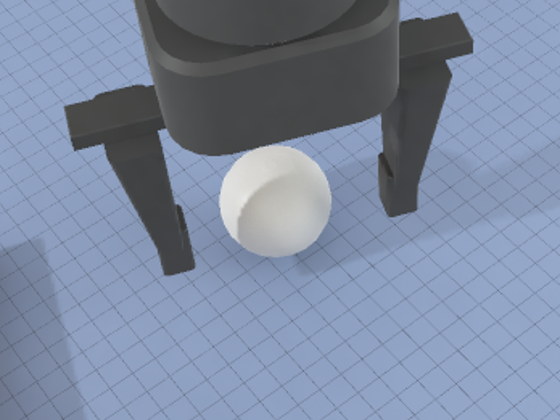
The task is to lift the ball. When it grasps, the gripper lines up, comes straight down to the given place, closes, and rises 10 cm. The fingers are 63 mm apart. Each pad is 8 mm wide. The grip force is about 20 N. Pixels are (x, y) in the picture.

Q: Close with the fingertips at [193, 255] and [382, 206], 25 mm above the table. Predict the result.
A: It slips out as the fingers close.
